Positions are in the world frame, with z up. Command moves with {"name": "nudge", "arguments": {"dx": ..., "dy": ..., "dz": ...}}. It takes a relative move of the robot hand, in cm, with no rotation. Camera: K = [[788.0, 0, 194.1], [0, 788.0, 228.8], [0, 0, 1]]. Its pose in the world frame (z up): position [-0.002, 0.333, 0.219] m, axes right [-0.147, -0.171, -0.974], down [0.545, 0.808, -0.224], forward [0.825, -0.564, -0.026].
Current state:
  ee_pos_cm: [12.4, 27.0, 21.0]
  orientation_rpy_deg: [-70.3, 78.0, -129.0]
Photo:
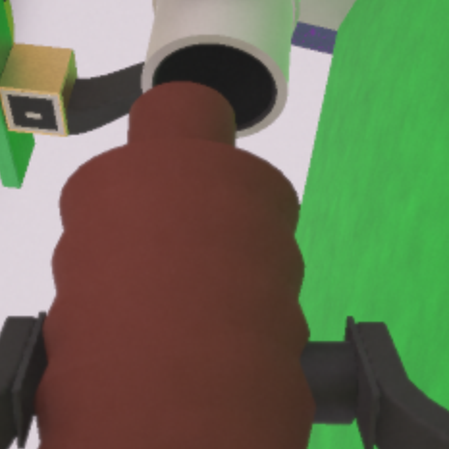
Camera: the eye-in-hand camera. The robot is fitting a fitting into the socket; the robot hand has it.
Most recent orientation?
[-70.3, 78.0, -129.0]
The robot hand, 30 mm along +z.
{"name": "nudge", "arguments": {"dx": 0.0, "dy": 0.0, "dz": 3.0}}
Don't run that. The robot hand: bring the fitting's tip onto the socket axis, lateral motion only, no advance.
{"name": "nudge", "arguments": {"dx": 0.0, "dy": 0.0, "dz": -0.6}}
